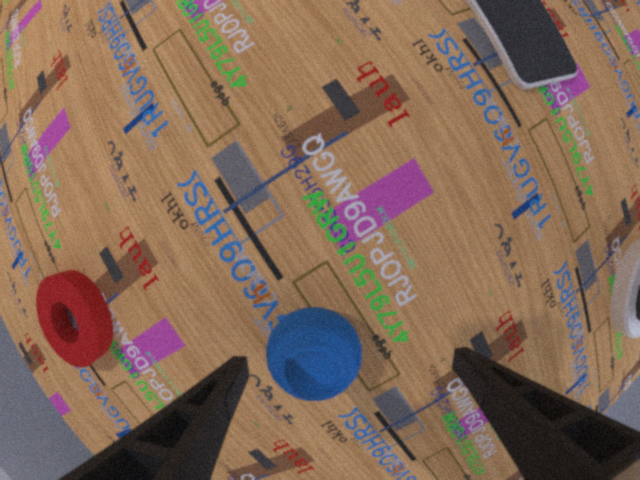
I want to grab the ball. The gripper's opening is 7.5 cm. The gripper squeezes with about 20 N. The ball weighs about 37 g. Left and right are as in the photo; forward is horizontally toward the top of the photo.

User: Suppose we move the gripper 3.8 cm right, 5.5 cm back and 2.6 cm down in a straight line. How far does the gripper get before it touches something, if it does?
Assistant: All the way
